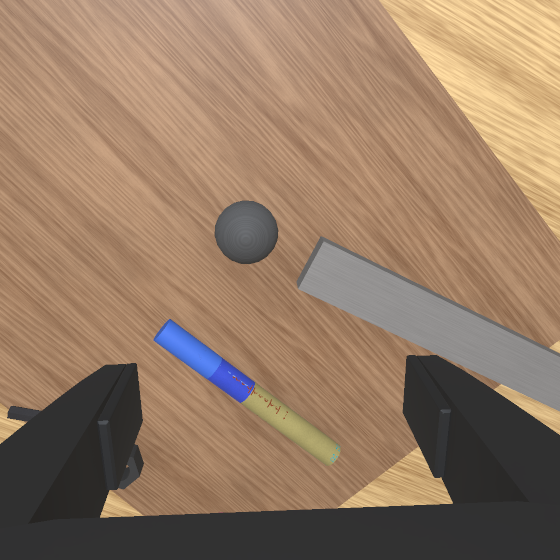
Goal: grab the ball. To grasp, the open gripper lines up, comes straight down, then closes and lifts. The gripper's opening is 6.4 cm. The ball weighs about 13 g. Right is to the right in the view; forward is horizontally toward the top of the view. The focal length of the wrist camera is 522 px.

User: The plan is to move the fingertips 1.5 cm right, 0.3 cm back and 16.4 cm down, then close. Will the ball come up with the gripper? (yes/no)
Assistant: no

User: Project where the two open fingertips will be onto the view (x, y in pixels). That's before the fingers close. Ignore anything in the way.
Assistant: (233, 242) and (351, 240)

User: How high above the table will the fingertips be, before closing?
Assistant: 2.4 cm

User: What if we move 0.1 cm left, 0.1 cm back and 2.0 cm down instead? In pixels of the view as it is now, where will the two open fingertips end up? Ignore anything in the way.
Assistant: (154, 359) and (383, 353)

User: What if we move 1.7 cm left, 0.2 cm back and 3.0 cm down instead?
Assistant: (106, 347) and (321, 341)

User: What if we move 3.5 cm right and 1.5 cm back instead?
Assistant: (284, 441) and (533, 433)

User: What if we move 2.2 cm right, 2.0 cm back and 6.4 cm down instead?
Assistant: (240, 351) and (411, 346)

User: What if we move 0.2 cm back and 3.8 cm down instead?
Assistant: (167, 335) and (371, 330)

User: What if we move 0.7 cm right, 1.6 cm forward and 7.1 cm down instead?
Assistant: (196, 253) and (372, 249)
